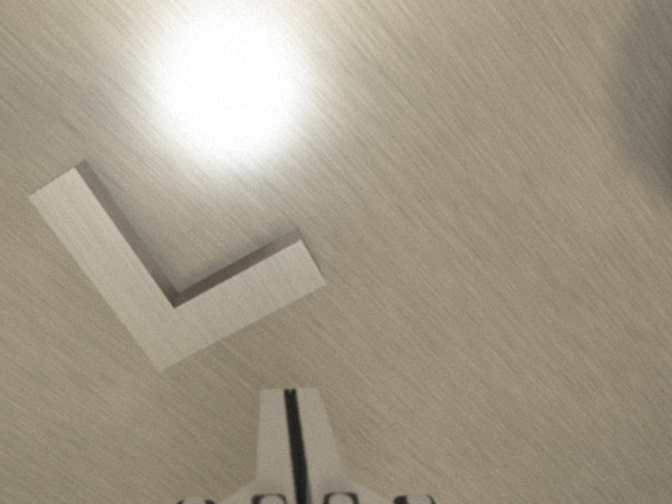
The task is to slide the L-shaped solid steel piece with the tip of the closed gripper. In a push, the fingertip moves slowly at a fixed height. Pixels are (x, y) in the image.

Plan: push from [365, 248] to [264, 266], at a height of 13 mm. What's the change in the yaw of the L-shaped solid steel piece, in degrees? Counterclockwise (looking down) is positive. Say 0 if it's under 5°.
0
